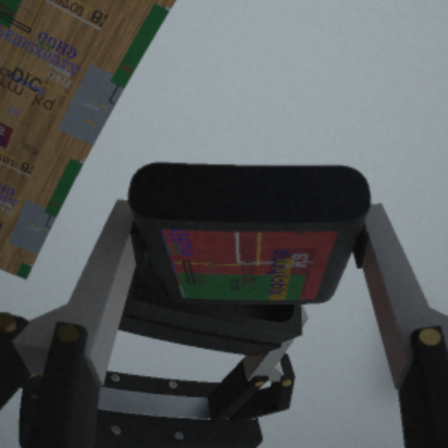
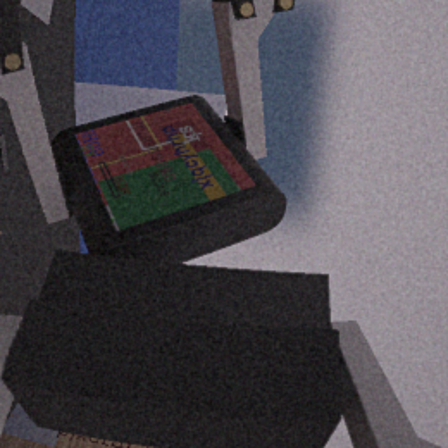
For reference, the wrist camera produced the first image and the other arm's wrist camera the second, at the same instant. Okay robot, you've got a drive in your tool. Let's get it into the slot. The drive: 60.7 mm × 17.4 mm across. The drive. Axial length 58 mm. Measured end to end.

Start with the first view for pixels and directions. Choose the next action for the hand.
Tilt the drive's tail end 20° down in the image and 25° away from the camera, pivoting on its leading end. Move the drive 2.2 mm up in the image and 2.0 mm away from the camera. Then slide it straight in.
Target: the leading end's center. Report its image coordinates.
(248, 282)
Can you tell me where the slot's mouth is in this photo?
(226, 288)
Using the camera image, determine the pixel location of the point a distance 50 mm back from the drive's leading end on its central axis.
(249, 208)
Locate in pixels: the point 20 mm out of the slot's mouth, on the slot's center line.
(254, 272)
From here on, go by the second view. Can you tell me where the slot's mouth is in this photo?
(190, 293)
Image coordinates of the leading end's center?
(196, 239)
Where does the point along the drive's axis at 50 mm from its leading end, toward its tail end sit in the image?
(139, 142)
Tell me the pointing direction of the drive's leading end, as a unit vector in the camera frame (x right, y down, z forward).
[0.42, 0.56, -0.72]
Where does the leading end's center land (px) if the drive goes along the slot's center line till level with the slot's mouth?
(189, 287)
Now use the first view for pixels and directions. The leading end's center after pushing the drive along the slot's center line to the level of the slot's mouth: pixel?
(225, 295)
